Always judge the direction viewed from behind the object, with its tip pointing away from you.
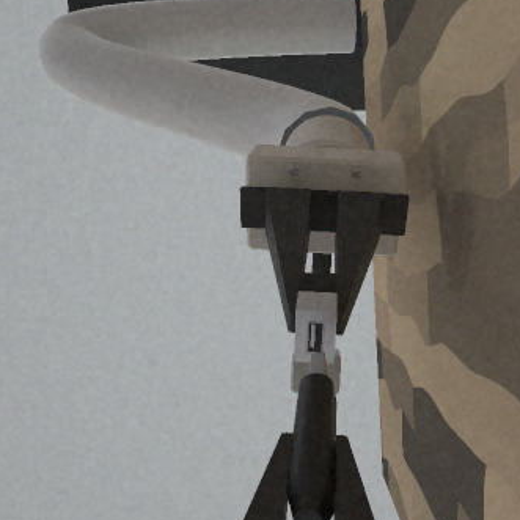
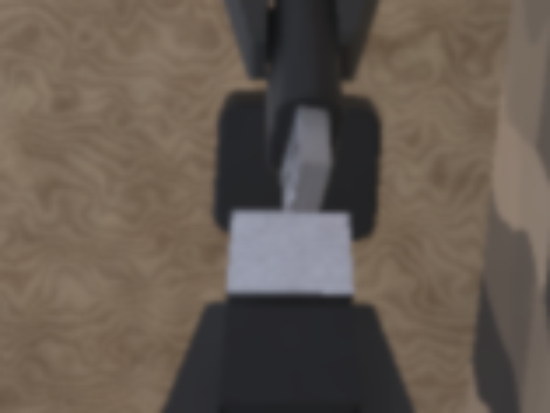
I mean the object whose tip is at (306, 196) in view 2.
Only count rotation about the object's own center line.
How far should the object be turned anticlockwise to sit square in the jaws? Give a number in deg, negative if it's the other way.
-11

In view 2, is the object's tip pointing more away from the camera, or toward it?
Toward
